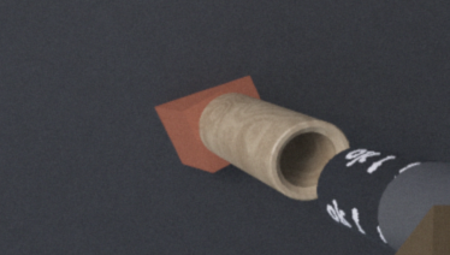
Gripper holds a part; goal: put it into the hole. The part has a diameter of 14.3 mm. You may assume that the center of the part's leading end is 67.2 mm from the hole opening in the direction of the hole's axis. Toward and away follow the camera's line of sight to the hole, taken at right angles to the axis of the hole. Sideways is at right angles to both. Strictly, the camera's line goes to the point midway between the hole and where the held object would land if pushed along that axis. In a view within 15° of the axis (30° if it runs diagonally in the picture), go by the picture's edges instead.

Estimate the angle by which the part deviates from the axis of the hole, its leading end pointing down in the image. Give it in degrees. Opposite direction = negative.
3
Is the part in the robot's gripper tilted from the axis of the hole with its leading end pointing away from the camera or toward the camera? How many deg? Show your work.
If it were straight, the part would be seen about 32° from end-on
It's seen about 26° from end-on
Its rear end leans 32 - 26 = 6° toward the camera, so its leading end points away from the camera
So: 6° away
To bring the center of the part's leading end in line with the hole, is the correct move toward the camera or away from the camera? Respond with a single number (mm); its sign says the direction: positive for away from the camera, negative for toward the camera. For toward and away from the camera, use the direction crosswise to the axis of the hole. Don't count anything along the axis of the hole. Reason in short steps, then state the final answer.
Leading end at [359, 187], hole at [310, 161]
Gap along the axis ≈ 67.2 mm
Pushed straight in, it lands at [219, 122]
Its miss has a component of 98.9 px toward the camera
Scale that way ≈ 3.76 px/mm
Offset = 98.9 / 3.76 = 26.3 mm
So: 26.3
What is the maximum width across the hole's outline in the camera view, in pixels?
60
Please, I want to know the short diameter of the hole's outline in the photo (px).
53
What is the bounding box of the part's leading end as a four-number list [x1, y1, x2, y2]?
[315, 145, 403, 228]
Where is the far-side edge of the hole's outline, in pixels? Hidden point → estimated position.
[335, 172]
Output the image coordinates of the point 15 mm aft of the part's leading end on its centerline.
[405, 202]
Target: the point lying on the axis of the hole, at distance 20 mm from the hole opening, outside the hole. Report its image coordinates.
[351, 179]
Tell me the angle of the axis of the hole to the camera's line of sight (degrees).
28
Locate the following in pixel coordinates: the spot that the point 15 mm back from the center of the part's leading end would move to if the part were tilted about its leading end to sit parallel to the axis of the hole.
[411, 211]
